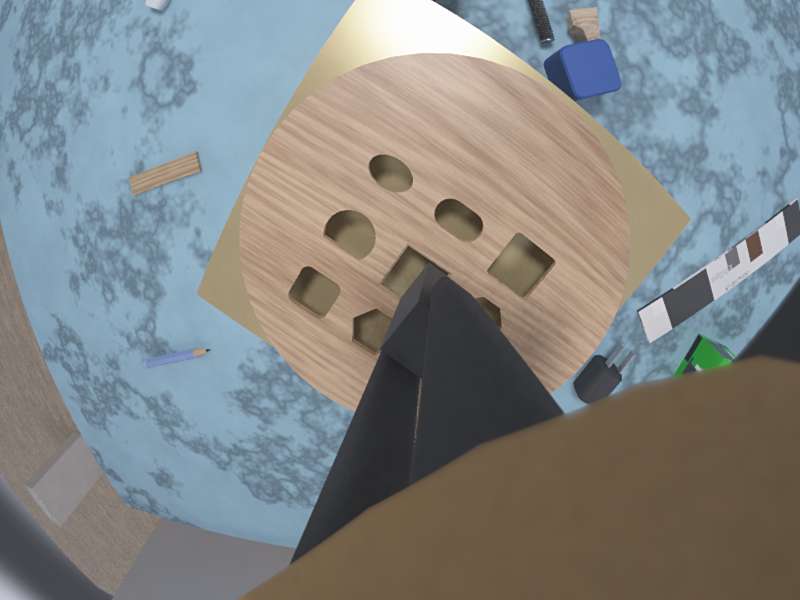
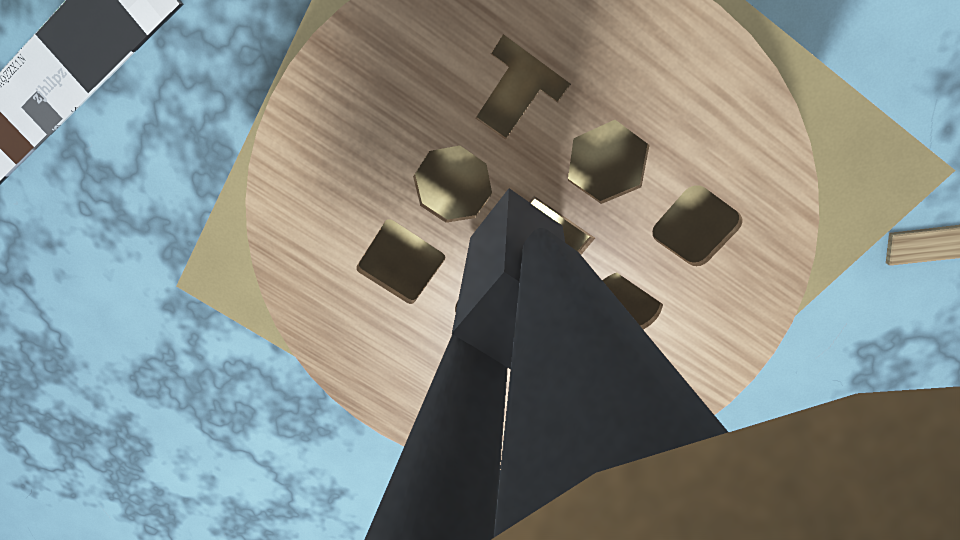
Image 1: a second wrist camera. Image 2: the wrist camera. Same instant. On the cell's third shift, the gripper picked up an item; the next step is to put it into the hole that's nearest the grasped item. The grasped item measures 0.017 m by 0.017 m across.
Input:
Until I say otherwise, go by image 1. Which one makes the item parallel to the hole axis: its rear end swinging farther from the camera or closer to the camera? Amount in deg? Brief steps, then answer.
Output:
If it were straight, the item would be seen about 22° from end-on
It's seen about 18° from end-on
Its rear end leans 22 - 18 = 4° closer to the camera, so its tip points farther from the camera
Final answer: Farther, 4°
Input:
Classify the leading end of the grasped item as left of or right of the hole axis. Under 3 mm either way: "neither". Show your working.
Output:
Tip at (433, 294), hole at (414, 279)
Gap along the axis ≈ 2.0 mm
Pushed straight in, it lands at (433, 292)
Its miss has a component of 20.2 px right
Scale that way ≈ 2.74 px/mm
Offset = 20.2 / 2.74 = 7.4 mm
Final answer: Right
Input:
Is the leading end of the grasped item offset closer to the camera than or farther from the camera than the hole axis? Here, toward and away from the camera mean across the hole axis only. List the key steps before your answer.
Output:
Image 1: tip at (433, 294), hole at (414, 279)
Image 2: tip at (515, 231), hole at (542, 245)
Let g be the gap along the axis, d the offset away from image 1's camera, and s the offset to the right in image 1
s ≈ 7.4 mm
In image 1 it looks 3.8 mm out along the axis: 0.35 g + 0.93 d - 0.07 s = 3.8
In image 2 it looks -3.8 mm out along the axis: 0.37 g - 0.92 d - 0.14 s = -3.8
Solving: g = 2.1 mm, d = 3.9 mm
Final answer: Farther
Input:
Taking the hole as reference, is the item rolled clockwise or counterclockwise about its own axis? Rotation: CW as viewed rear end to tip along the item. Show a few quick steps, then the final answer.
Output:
Across its tip, its midline runs from (414, 280) to (451, 308)
Matched to the hole, that would run from (414, 280) to (452, 307)
So it's rolled about 2° clockwise
Final answer: Clockwise
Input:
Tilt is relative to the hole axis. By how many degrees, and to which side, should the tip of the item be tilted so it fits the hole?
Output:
2° to the left
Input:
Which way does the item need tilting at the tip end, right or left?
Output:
Left
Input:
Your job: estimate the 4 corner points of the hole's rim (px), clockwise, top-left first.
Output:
(408, 246), (449, 274), (420, 311), (380, 285)
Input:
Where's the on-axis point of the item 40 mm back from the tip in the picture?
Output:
(425, 340)
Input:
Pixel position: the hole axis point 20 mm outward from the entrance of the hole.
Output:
(410, 301)
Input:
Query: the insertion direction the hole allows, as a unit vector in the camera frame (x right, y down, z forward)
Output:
[0.10, -0.39, 0.91]
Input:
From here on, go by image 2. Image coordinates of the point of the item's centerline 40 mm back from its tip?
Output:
(513, 317)
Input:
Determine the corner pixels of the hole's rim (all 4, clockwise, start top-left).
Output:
(534, 199), (591, 238), (549, 289), (494, 252)
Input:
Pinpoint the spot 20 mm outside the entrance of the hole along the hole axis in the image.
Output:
(542, 277)
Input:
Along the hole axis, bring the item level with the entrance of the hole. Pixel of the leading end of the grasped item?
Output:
(516, 228)
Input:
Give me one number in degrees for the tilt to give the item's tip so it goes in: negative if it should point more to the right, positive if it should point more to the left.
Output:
-2°
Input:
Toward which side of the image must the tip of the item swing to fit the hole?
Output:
Right
